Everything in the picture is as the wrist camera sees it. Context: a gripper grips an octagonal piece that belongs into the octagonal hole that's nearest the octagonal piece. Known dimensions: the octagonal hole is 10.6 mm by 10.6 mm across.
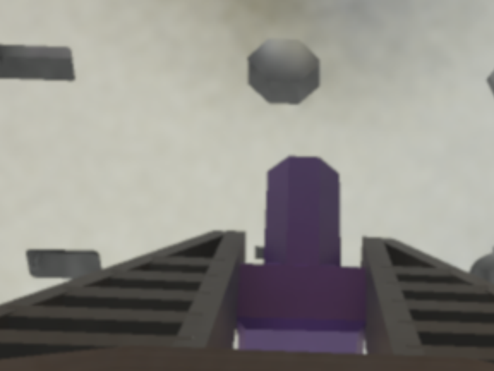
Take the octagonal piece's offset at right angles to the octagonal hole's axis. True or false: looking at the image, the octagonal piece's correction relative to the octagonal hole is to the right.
False
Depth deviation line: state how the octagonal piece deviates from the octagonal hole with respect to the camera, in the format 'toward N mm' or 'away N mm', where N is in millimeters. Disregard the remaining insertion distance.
away 6 mm
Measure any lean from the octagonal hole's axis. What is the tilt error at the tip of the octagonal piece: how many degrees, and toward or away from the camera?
9.2° toward the camera
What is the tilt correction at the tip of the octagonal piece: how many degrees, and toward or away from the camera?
9.2° away from the camera
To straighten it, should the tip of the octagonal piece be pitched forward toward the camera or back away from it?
The tip should be pitched back away from the camera.
